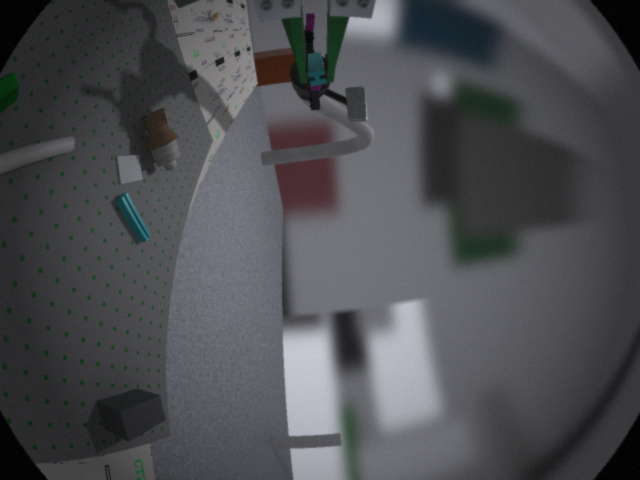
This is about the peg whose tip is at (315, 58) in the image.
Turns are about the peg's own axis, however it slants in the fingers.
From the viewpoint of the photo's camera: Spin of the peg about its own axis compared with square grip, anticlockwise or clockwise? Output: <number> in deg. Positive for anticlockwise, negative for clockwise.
10
